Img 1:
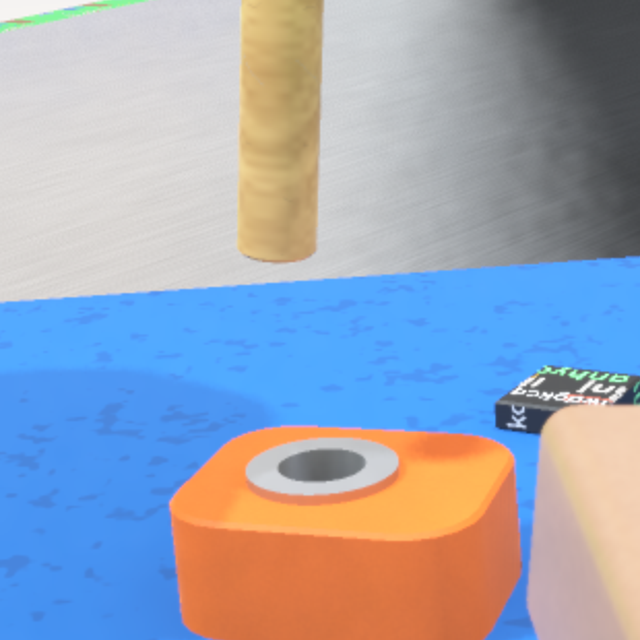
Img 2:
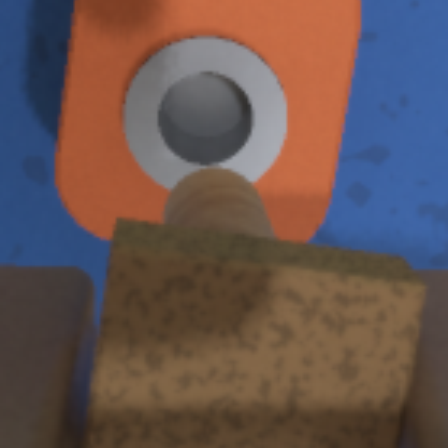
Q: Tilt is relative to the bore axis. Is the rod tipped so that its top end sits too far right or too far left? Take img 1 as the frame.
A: right
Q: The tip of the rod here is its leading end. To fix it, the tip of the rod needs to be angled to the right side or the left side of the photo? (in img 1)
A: It needs to be angled to the right side.
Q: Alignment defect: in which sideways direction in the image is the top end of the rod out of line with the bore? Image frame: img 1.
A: Right
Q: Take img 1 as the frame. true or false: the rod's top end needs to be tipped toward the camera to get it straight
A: false
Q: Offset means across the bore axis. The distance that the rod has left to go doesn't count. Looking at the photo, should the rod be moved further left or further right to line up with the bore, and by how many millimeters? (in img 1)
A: Further right, 4.2 mm
